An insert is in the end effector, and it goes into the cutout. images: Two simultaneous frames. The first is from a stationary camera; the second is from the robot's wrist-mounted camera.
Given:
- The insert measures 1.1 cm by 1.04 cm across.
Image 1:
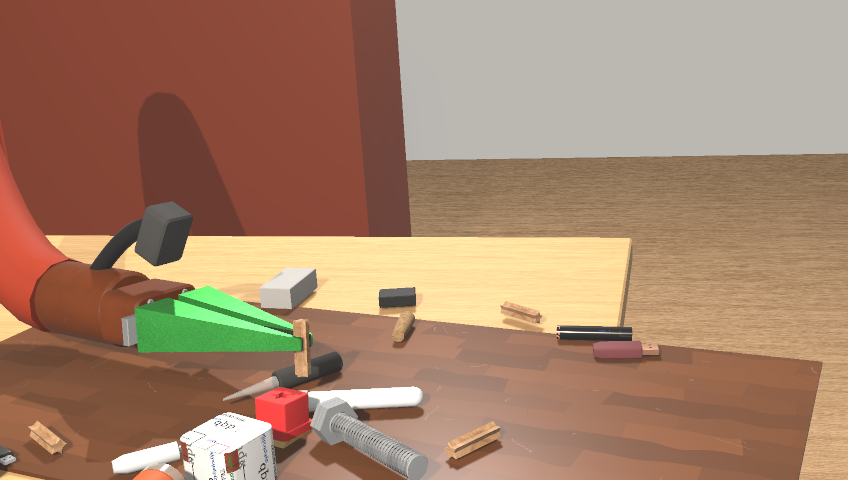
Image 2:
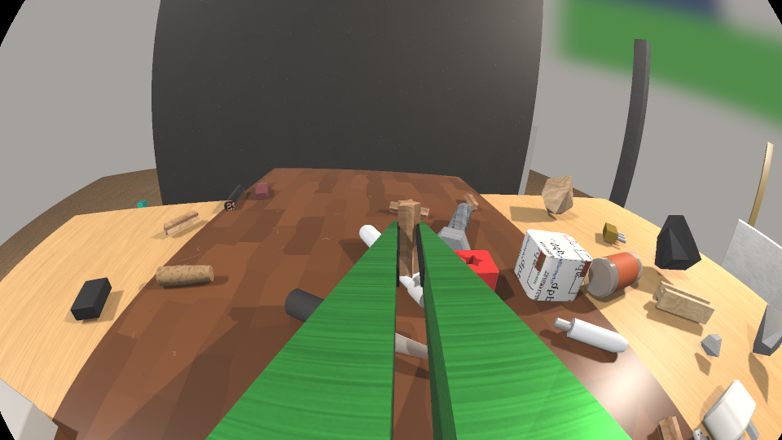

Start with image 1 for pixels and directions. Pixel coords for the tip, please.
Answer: (303, 375)

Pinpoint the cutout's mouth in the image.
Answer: (281, 395)

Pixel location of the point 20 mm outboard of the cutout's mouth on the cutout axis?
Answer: (280, 365)

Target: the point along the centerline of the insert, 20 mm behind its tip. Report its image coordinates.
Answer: (301, 346)

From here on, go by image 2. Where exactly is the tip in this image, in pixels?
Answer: (408, 272)

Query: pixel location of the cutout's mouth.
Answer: (472, 260)

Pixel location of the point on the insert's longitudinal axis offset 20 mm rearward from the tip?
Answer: (408, 238)

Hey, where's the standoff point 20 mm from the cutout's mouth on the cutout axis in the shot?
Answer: (477, 228)

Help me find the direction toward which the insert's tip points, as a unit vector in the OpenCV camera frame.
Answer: [0.02, 0.90, 0.44]

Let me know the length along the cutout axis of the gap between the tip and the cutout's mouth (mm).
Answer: 0.3

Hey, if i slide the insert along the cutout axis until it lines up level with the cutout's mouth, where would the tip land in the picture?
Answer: (408, 273)

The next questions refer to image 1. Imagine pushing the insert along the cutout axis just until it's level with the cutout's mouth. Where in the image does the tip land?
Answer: (303, 375)

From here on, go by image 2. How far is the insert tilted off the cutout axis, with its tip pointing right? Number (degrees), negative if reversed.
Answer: 1

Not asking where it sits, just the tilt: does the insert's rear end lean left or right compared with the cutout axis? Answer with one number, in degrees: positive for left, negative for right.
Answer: 1

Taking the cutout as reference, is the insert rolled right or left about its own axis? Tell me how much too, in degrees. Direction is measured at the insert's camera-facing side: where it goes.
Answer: 0°

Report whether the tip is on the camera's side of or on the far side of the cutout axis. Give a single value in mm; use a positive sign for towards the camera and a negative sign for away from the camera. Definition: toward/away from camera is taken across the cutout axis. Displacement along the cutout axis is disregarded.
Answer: 18.7

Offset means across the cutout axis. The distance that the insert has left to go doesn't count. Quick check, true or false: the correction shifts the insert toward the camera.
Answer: False

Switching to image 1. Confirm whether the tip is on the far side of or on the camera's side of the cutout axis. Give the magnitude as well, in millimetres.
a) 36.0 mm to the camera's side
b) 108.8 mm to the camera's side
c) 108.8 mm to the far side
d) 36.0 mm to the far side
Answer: d

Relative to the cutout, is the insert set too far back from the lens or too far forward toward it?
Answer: Too far back from the lens, 36.0 mm.
